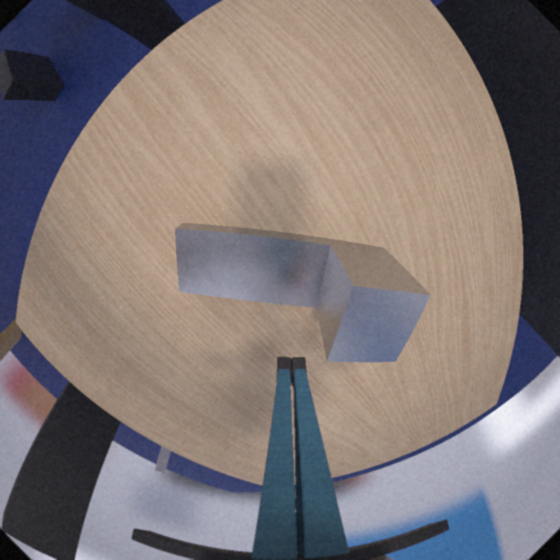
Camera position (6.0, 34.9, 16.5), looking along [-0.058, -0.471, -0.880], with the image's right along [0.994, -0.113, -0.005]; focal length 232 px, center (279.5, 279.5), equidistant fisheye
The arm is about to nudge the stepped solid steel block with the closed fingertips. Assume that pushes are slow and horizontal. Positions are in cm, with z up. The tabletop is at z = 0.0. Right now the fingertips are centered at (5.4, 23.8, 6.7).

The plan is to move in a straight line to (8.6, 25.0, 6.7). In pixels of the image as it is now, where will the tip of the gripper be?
(342, 343)

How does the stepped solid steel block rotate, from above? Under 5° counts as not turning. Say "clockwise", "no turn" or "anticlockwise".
anticlockwise

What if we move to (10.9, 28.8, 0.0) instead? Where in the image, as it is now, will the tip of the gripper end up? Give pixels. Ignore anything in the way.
(353, 241)

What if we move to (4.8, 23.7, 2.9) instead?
(281, 325)
